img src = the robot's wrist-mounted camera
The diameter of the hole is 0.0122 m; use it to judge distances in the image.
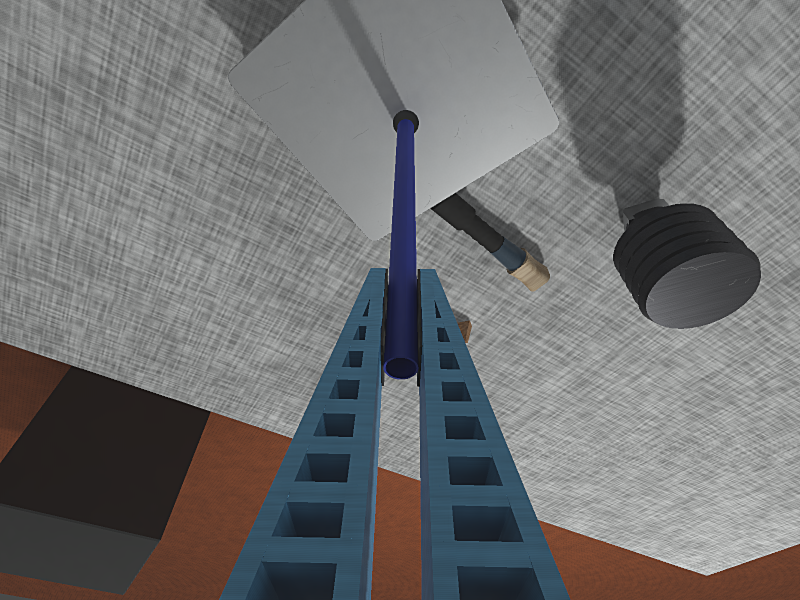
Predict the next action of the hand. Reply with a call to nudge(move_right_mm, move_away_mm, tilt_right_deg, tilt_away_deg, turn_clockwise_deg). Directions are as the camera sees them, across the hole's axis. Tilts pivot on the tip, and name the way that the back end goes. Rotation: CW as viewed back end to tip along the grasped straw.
nudge(0.0, -1.5, 0, 0, 0)
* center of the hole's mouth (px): (405, 123)
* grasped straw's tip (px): (405, 127)
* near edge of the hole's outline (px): (405, 109)
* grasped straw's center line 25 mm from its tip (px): (405, 149)
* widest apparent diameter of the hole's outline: 27 px
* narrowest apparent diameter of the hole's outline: 26 px
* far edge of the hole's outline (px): (405, 136)
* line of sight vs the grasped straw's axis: 20°
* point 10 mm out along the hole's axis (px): (405, 131)
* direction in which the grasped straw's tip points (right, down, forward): [0.02, -0.65, 0.76]
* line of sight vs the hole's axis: 19°
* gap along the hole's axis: 1.1 mm
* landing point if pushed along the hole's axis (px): (405, 126)
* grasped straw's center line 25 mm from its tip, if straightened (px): (405, 149)
